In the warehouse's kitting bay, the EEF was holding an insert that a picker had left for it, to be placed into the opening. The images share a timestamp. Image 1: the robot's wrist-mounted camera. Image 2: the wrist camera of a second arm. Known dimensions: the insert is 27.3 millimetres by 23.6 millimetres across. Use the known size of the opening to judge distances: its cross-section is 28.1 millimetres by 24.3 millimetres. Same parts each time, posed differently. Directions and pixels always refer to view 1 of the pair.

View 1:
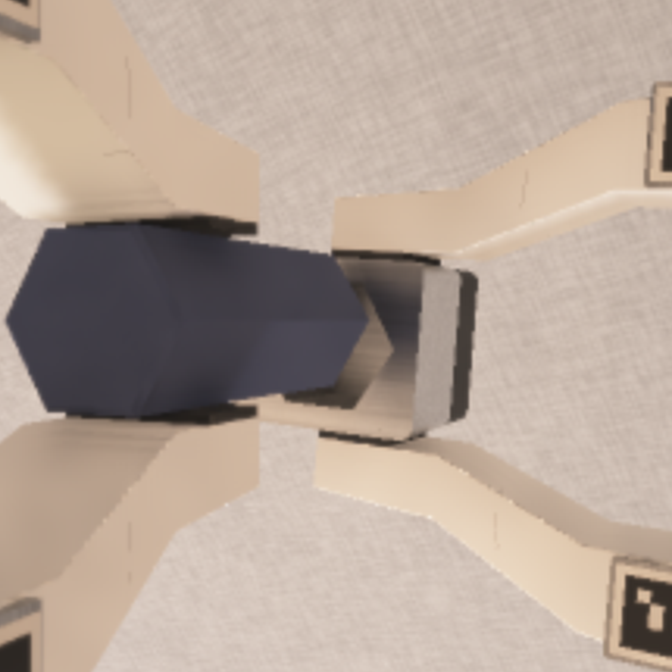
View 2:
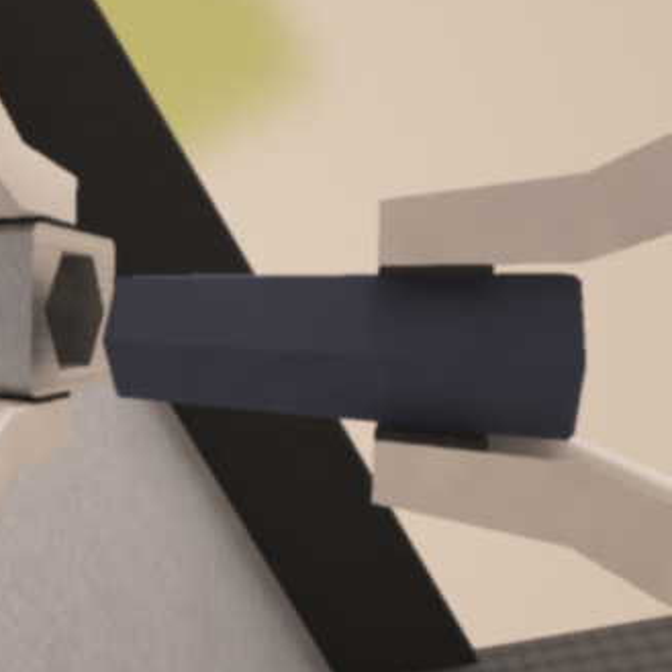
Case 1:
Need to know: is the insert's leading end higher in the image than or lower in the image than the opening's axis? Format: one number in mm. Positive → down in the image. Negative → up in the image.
-5
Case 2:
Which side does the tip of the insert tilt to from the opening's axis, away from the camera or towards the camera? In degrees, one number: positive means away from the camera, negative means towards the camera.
0
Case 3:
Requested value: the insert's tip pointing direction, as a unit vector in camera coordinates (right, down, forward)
[0.49, -0.01, 0.87]

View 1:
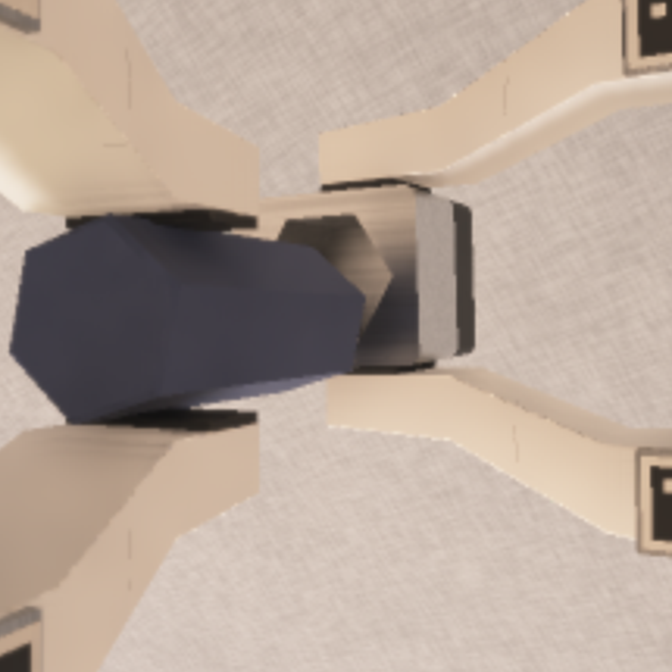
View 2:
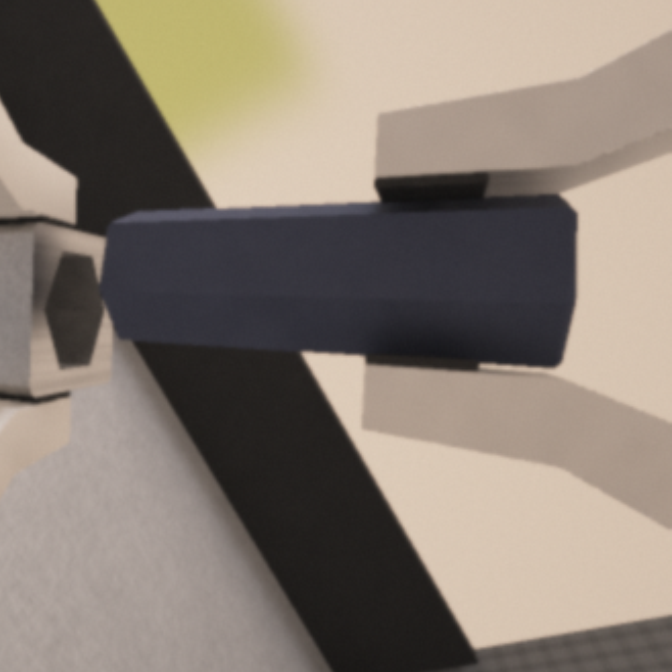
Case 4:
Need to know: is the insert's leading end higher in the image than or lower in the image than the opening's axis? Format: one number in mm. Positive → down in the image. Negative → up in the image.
8
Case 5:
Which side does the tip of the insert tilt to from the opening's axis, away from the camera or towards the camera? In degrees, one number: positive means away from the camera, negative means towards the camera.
0
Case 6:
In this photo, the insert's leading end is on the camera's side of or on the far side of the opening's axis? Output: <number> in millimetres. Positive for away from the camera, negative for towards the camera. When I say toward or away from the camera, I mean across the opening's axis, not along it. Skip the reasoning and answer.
0
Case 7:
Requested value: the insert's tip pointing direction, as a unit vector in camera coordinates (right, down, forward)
[0.49, -0.01, 0.87]

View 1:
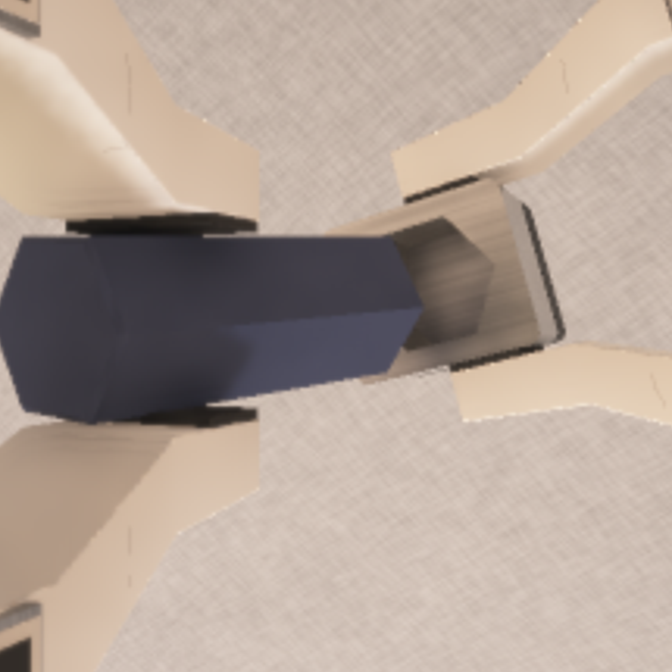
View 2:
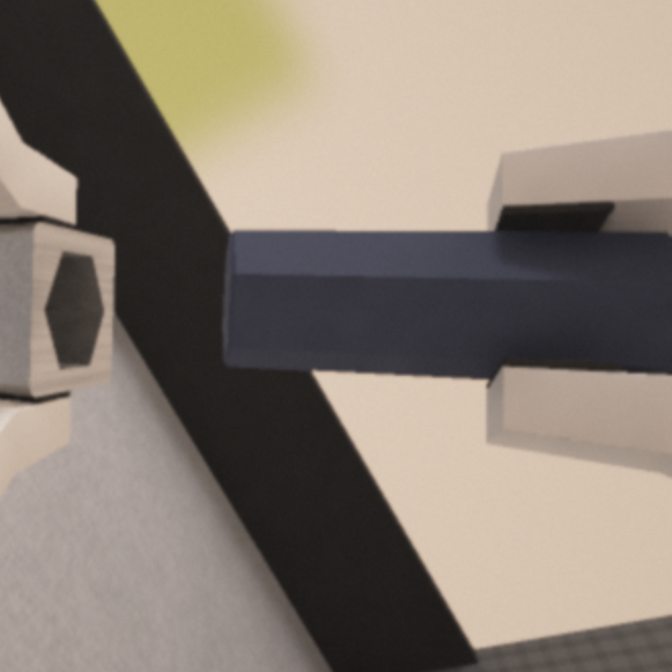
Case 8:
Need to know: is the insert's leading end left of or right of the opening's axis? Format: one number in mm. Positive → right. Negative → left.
-5
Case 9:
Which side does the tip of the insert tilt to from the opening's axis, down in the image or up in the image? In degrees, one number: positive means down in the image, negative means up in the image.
-4
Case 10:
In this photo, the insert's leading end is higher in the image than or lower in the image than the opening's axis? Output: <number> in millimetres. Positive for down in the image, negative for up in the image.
4
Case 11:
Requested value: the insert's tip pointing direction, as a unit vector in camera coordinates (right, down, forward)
[0.69, -0.06, 0.72]
